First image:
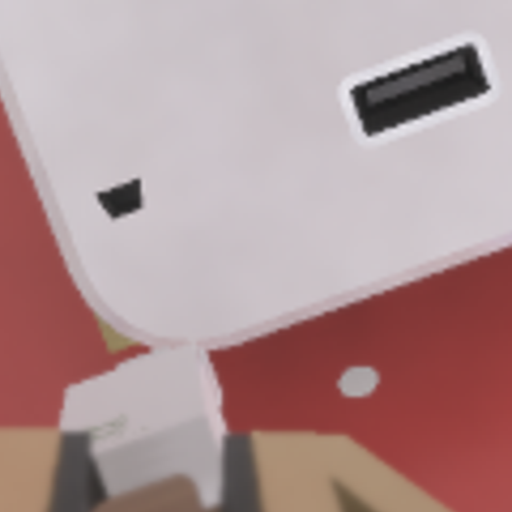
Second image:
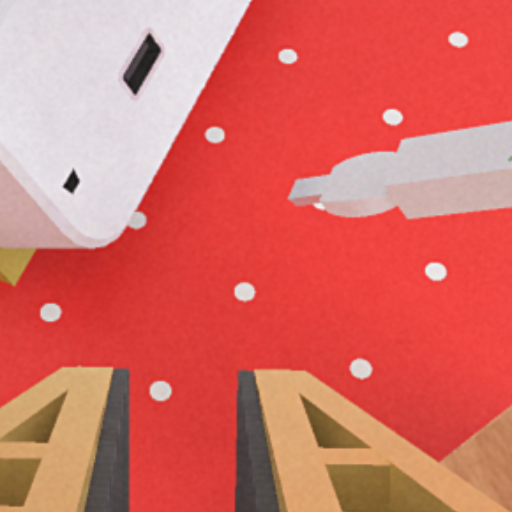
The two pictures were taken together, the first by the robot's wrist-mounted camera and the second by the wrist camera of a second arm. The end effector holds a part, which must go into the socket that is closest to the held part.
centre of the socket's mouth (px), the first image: (122, 200)
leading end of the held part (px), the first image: (148, 369)
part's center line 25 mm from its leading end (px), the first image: (149, 427)
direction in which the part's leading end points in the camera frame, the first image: [0.04, -0.09, 1.00]
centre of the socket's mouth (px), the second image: (72, 182)
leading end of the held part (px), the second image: (295, 194)
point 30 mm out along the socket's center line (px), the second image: (201, 176)
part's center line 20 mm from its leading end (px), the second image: (403, 179)
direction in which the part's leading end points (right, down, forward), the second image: [-0.71, 0.08, 0.70]
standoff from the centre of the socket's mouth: 45.4 mm
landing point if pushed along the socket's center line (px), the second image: (91, 200)
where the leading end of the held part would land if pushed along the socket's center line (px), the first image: (151, 254)
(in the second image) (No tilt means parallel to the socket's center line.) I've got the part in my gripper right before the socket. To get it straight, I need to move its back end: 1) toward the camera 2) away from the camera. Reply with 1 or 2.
2
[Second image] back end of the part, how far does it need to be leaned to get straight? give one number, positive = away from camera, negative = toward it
+2°
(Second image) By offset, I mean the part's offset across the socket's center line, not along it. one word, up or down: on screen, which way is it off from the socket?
down
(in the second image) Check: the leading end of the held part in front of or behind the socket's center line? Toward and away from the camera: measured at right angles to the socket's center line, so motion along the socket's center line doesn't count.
behind
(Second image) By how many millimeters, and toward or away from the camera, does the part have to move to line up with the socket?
4.9 mm toward the camera.
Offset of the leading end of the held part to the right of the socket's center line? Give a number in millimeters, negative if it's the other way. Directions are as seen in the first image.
2.8
